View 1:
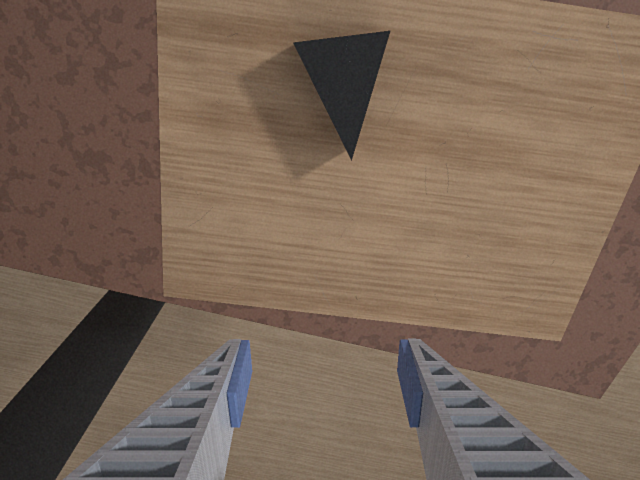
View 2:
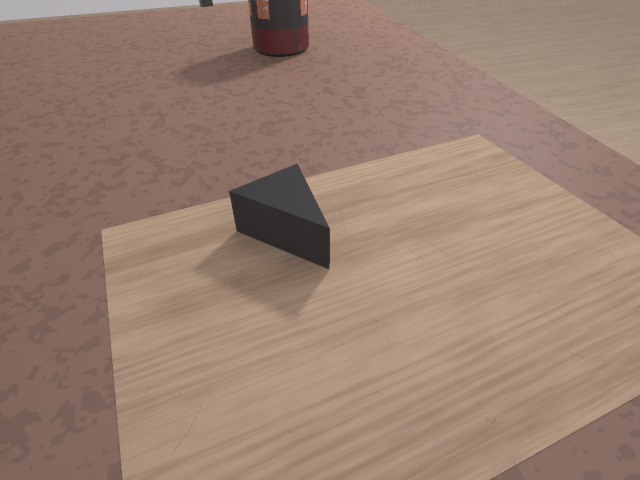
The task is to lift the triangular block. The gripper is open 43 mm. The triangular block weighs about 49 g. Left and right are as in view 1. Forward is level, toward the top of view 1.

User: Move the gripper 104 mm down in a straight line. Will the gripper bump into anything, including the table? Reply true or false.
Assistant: false
